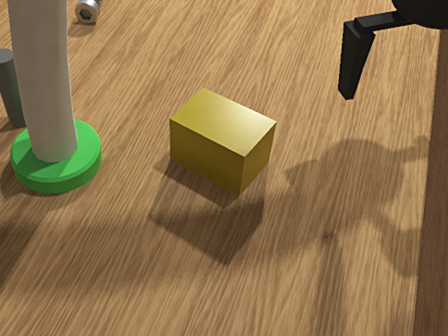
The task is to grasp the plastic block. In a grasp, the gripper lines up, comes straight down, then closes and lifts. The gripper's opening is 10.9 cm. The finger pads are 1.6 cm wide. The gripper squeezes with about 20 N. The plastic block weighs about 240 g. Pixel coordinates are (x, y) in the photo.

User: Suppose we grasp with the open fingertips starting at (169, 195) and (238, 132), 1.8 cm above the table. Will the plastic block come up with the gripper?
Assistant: Yes
